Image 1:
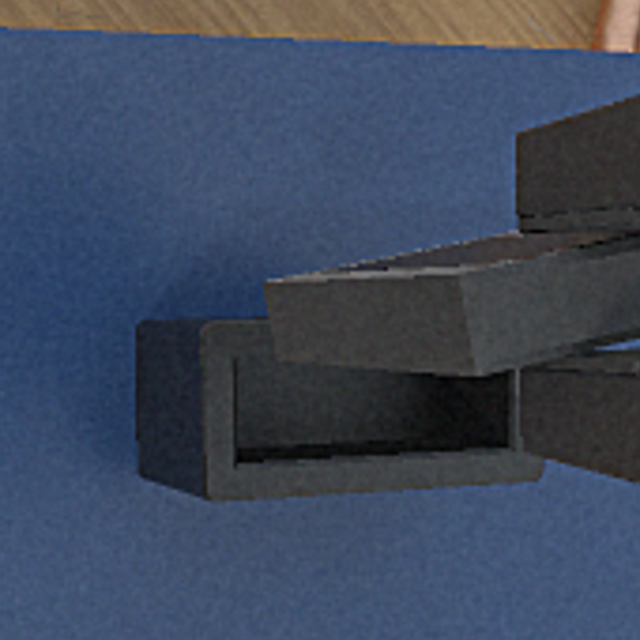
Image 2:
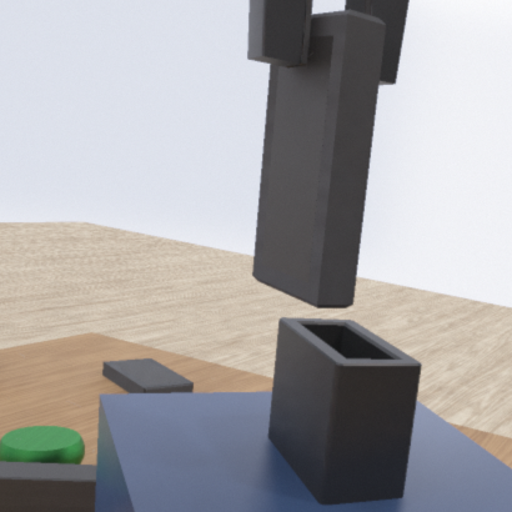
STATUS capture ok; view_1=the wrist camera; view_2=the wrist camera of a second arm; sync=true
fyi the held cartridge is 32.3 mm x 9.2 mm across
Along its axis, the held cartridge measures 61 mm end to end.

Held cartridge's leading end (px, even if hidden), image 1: (396,294)
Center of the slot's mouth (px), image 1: (379,404)
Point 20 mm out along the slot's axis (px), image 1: (439,412)
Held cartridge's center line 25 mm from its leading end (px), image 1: (478,292)
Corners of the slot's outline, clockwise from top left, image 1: (237,357), (511,348), (512,448), (239,463)
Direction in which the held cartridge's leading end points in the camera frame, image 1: [-0.43, 0.02, 0.90]
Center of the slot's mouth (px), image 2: (345,338)
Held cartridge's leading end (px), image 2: (299,294)
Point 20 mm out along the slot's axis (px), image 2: (355,259)
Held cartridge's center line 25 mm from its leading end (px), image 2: (310,186)
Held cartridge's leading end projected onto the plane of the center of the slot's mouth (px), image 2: (295,339)
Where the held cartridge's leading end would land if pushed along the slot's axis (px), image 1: (364,295)

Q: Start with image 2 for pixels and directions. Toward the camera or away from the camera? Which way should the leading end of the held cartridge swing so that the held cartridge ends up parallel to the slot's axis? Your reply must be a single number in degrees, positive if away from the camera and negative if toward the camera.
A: 0

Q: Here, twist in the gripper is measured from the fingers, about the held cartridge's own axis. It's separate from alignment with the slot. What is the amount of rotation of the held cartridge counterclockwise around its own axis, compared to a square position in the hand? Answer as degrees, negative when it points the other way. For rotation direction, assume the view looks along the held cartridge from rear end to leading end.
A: 10

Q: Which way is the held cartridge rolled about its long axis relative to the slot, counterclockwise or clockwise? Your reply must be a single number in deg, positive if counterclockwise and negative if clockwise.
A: 10

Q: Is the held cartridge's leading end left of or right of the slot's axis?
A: Left

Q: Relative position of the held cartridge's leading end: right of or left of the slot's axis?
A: Left

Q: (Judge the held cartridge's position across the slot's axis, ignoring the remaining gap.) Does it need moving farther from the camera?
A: Yes.
